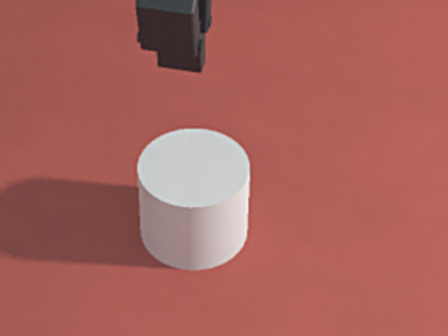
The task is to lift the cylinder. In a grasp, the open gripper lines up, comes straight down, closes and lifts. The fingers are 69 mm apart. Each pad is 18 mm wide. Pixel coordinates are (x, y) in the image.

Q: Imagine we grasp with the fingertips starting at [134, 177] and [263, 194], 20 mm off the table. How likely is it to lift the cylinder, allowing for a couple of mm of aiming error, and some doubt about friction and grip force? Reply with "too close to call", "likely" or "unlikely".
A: likely
